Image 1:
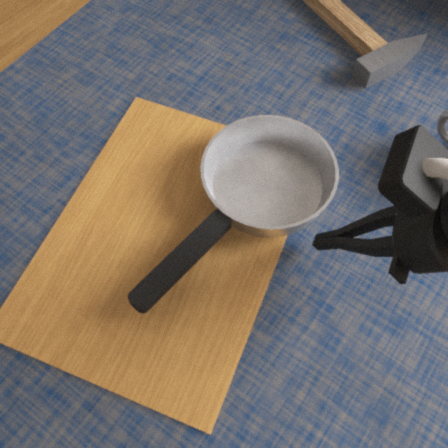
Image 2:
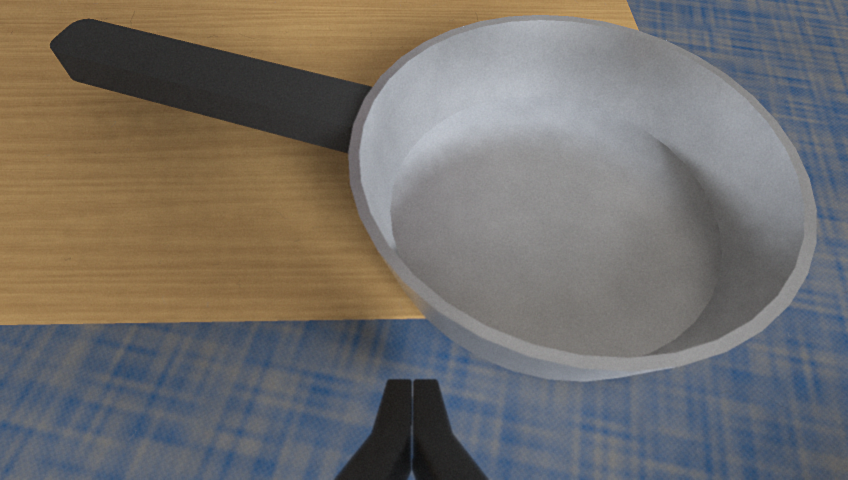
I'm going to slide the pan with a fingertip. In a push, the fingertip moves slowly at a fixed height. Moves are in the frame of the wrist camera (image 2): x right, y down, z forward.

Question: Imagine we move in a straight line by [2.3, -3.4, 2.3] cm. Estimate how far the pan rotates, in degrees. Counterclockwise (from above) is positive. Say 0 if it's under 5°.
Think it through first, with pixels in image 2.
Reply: The push goes from [412, 397] to [484, 271].
In image 2, it goes mostly up.
The center of mass is at [529, 188]. Projected to the push's height, it's at [531, 182].
The push's line passes through the center of mass.
Pushing up, through the center of mass, slides it with almost no turn.
Answer: 0

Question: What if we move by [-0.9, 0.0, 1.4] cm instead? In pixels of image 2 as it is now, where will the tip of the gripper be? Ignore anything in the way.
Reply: [385, 383]
